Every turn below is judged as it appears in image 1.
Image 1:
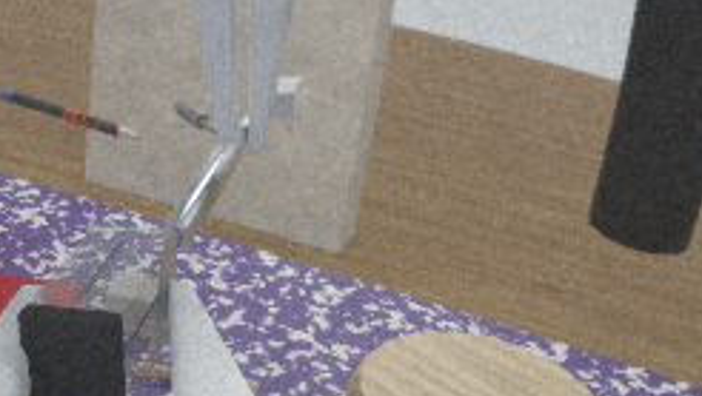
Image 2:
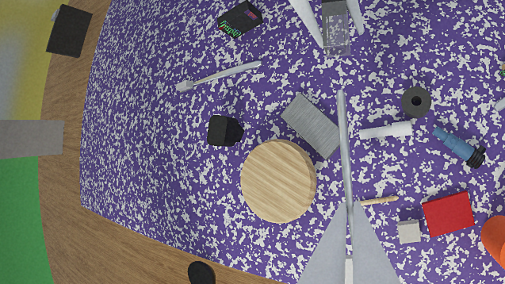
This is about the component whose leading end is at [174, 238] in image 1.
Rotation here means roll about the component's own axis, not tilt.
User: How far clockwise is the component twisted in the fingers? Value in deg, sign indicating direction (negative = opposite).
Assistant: 0
